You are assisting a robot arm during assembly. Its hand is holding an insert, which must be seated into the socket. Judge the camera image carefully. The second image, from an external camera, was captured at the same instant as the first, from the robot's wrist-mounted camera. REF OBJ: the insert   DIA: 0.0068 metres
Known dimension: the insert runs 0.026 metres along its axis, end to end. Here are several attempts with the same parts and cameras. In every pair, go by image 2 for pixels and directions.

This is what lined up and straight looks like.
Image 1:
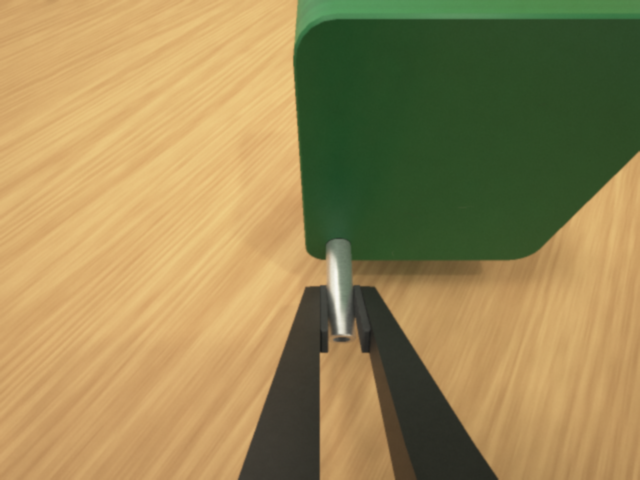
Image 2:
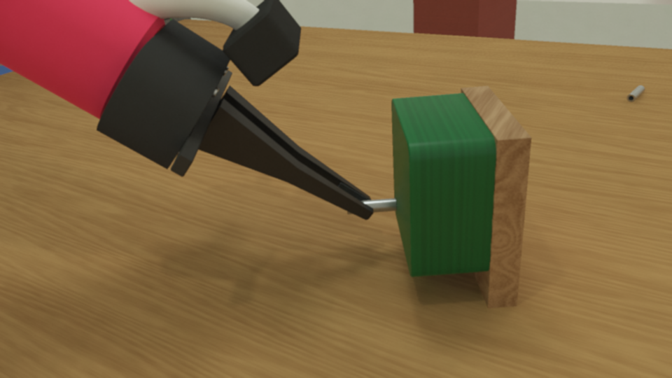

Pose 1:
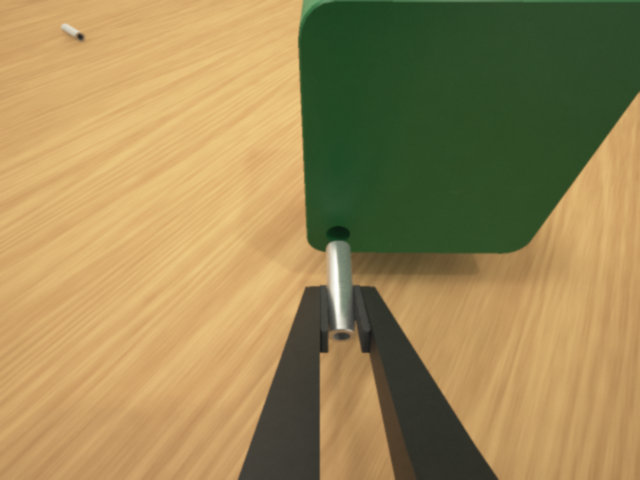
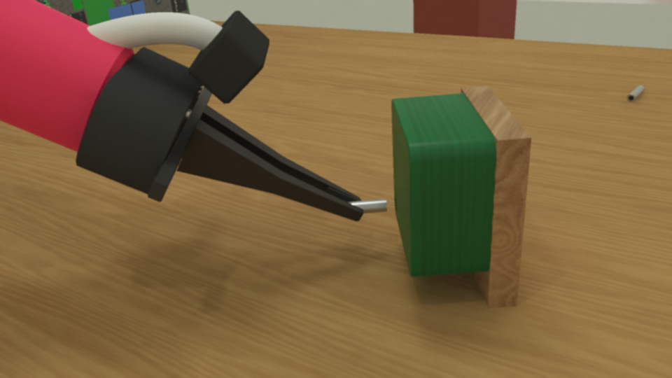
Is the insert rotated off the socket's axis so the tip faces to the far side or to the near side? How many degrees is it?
0 deg

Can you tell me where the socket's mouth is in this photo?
(396, 204)

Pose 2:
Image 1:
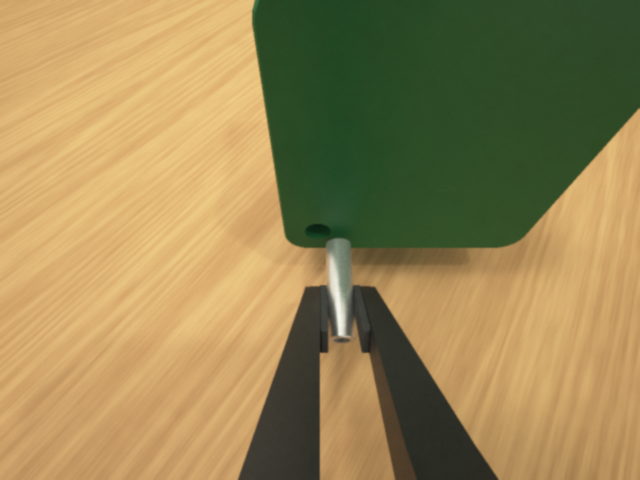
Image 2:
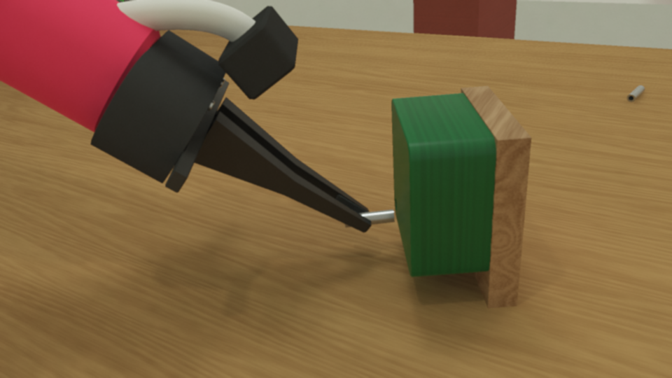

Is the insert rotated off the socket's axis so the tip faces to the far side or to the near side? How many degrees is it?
1 deg to the near side

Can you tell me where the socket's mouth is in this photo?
(396, 204)

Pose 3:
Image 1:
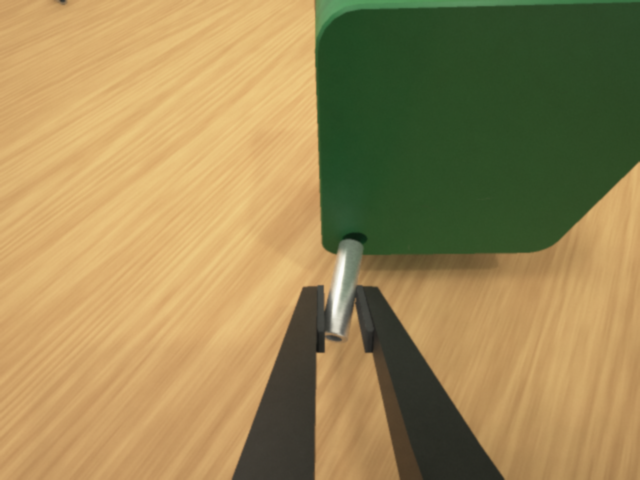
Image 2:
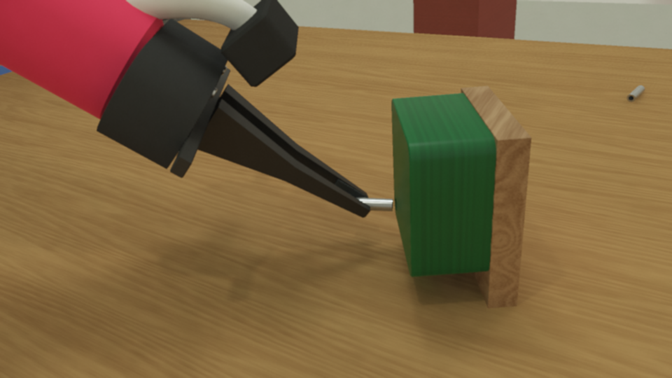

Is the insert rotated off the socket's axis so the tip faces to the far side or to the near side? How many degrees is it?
10 deg to the near side

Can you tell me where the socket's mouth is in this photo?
(396, 204)

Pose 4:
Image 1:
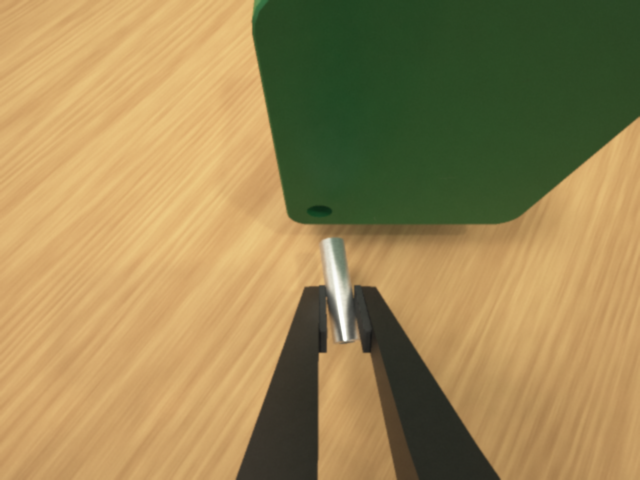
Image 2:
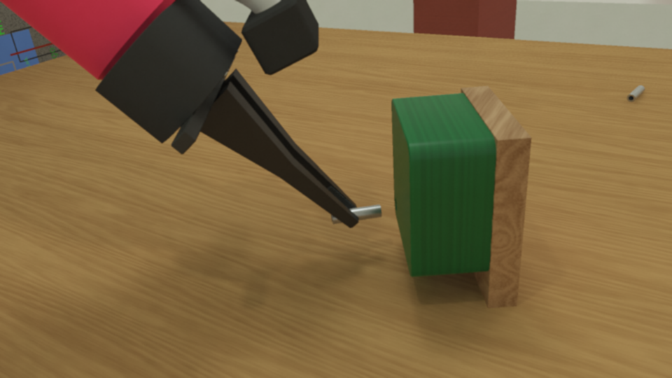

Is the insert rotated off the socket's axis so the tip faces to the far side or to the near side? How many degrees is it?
6 deg to the far side

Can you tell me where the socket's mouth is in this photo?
(396, 204)
